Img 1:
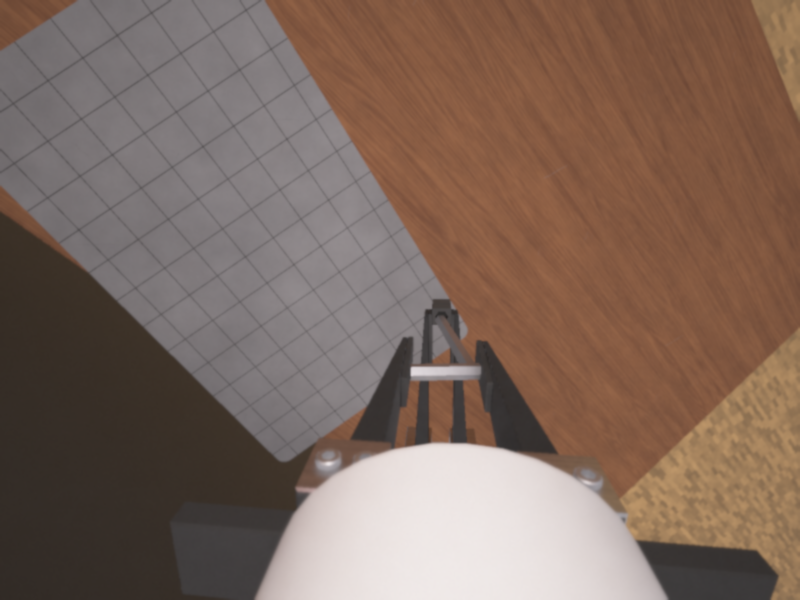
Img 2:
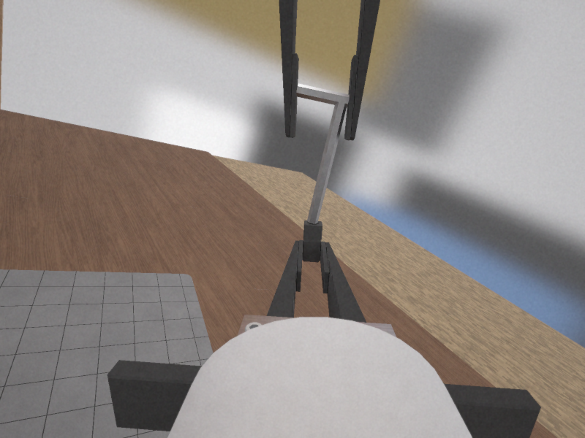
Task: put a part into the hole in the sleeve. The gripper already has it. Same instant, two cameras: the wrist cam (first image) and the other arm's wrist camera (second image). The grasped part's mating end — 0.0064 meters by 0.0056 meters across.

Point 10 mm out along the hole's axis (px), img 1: (441, 321)
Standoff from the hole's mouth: 1 mm
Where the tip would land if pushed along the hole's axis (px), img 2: (312, 223)
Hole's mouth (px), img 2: (313, 222)
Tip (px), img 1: (440, 320)
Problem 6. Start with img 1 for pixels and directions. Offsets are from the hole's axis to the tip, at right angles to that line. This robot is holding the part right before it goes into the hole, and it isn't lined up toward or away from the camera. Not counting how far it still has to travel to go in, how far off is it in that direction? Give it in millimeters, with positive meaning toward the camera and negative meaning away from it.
-2 mm
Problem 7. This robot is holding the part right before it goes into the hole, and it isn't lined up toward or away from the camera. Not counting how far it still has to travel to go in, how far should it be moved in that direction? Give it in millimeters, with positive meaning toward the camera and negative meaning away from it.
+2 mm
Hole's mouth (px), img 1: (441, 316)
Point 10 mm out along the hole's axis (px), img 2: (314, 206)
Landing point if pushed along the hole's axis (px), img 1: (440, 319)
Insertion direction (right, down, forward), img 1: [0.09, -0.23, 0.97]
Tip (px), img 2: (312, 222)
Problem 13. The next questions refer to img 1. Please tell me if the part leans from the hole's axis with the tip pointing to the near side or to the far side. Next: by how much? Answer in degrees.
1 degree to the near side
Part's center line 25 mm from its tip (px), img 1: (449, 334)
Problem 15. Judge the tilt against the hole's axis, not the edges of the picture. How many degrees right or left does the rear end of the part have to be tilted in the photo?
10° left.
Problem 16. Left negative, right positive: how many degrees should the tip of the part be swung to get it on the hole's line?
10°
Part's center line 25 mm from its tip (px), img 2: (322, 181)
